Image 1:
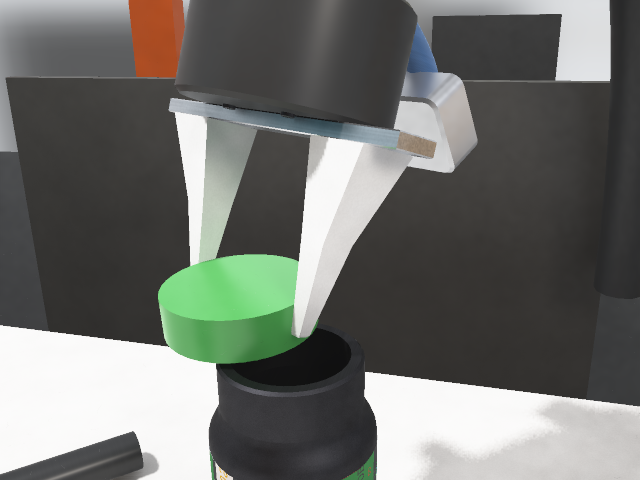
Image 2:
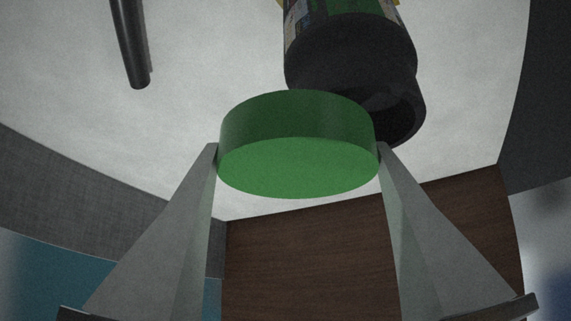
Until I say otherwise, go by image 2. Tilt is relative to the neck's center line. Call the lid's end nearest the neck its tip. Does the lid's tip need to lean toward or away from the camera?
It needs to lean away from the camera.
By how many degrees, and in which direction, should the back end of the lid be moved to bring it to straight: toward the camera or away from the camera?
3°, toward the camera
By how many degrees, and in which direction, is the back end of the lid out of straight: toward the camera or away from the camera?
3°, away from the camera
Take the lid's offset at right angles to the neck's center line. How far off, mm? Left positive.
26.9 mm
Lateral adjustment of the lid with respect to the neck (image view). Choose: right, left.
Right
